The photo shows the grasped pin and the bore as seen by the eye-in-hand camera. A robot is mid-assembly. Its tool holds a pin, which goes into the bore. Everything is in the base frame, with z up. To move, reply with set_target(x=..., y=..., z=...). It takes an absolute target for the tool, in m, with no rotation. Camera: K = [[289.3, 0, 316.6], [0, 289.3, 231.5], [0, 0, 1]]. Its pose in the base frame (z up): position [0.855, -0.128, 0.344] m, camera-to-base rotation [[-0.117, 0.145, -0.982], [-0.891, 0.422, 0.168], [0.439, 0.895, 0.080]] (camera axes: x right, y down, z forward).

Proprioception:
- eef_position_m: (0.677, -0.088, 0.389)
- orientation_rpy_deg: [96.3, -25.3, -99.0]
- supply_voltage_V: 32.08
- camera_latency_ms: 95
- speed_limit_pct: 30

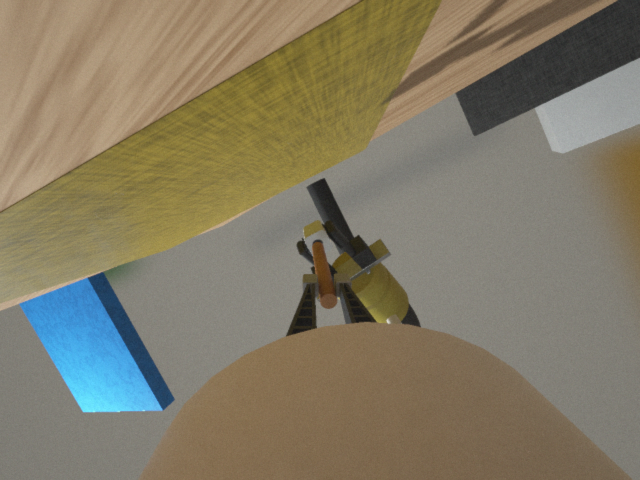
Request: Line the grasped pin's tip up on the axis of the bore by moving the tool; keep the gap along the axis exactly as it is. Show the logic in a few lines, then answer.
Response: Now at (0.677, -0.088, 0.389)
Move by (-0.001, 0.000, 0.002)
x: 0.677 - 0.001 = 0.676
y: -0.088 + 0.000 = -0.088
z: 0.389 + 0.002 = 0.391
Answer: set_target(x=0.676, y=-0.088, z=0.391)
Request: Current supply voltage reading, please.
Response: 32.08 V
